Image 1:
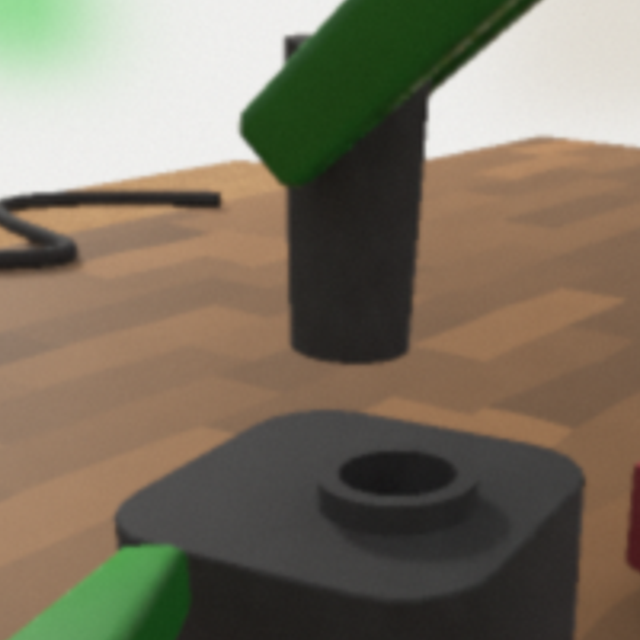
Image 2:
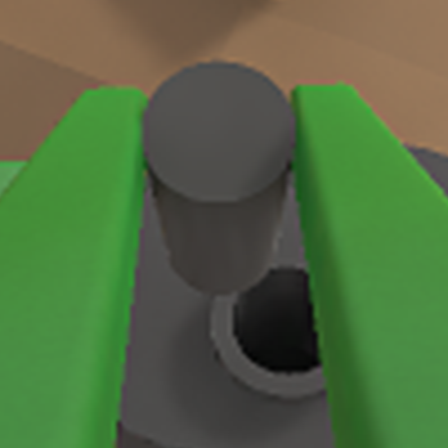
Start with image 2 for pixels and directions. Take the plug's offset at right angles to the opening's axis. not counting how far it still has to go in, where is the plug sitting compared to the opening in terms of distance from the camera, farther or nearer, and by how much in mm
farther, 3 mm
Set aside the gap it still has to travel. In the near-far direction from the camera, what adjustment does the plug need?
Move it nearer the camera.
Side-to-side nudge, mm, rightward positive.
9 mm
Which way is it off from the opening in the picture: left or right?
Left
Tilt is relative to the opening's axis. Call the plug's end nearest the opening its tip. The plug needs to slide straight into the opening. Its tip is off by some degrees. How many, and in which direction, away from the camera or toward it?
3 degrees, away from the camera.
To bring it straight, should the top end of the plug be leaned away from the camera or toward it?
Lean it 3 degrees away from the camera.
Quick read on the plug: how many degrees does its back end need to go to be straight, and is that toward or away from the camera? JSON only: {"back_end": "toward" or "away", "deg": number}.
{"back_end": "away", "deg": 3}
